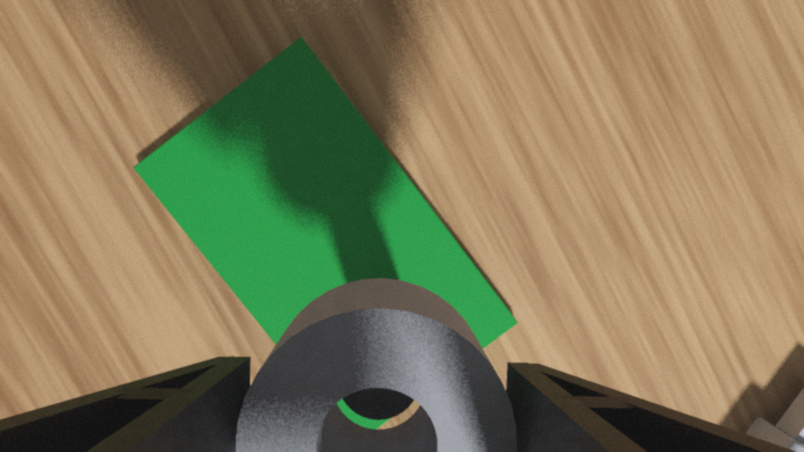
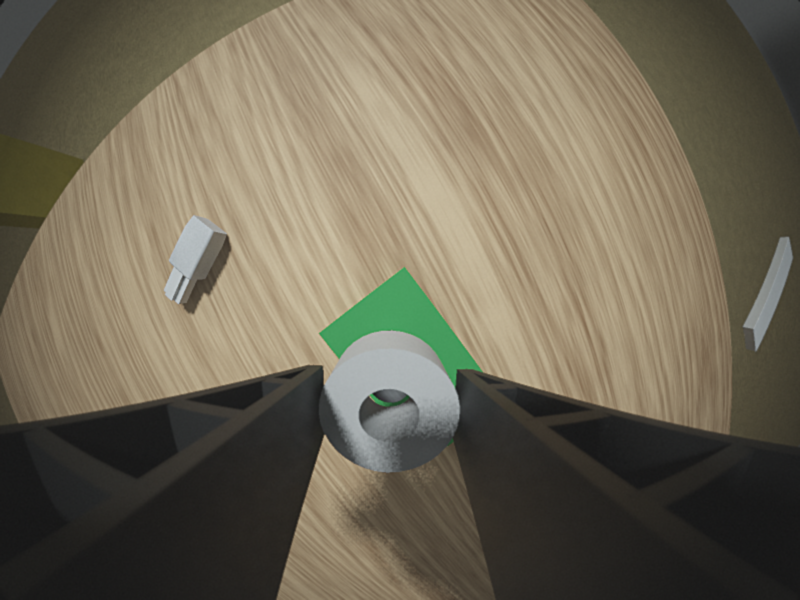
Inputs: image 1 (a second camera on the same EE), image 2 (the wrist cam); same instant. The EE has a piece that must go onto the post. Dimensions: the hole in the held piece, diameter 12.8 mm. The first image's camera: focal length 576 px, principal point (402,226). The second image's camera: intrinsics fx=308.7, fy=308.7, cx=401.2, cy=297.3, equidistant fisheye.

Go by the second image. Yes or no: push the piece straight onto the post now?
Yes. It's lined up and straight, so push it straight on.
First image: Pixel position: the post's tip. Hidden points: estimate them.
(378,380)
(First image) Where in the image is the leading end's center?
(379,384)
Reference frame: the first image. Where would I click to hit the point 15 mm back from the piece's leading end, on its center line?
(377,431)
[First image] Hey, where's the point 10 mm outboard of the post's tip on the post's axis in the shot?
(378,408)
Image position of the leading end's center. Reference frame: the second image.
(389,385)
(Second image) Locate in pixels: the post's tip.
(389,383)
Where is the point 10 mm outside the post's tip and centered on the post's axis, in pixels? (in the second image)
(389,398)
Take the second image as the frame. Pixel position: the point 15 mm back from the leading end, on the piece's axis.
(389,409)
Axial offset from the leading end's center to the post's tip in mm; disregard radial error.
1.4 mm
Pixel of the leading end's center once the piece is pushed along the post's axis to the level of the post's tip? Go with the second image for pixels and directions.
(389,383)
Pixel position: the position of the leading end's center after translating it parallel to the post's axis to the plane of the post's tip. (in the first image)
(379,380)
